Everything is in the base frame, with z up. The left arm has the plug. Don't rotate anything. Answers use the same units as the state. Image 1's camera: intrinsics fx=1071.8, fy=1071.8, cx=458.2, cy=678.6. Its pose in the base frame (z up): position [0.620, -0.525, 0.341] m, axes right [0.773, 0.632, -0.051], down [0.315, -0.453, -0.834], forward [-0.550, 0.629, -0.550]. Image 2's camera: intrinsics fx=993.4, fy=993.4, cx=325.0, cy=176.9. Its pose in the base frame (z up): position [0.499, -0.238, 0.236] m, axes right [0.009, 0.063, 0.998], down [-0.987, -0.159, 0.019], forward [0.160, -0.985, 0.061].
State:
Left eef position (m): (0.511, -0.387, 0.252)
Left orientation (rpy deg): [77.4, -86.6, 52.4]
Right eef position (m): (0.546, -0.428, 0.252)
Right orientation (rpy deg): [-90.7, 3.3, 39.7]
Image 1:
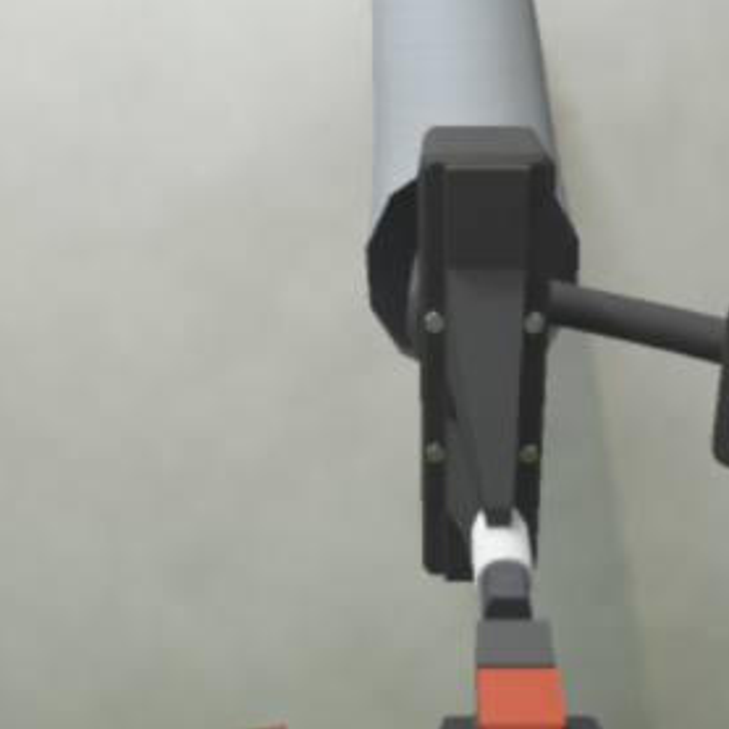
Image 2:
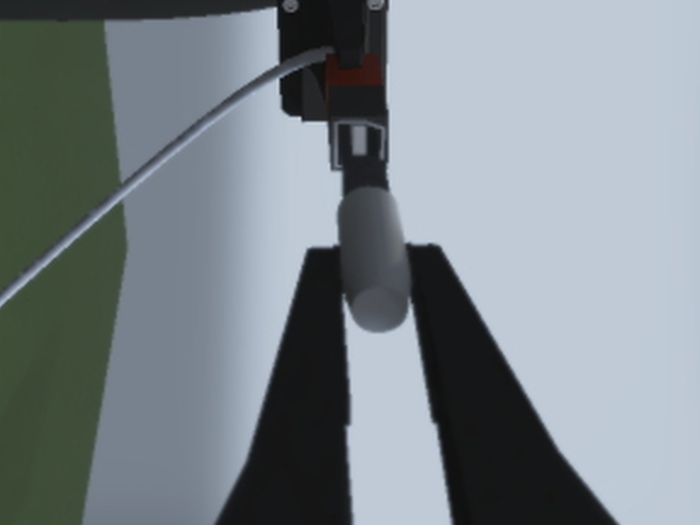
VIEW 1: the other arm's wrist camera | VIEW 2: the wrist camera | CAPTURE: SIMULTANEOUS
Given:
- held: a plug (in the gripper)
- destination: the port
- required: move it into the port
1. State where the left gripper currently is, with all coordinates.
(0.511, -0.387, 0.252)
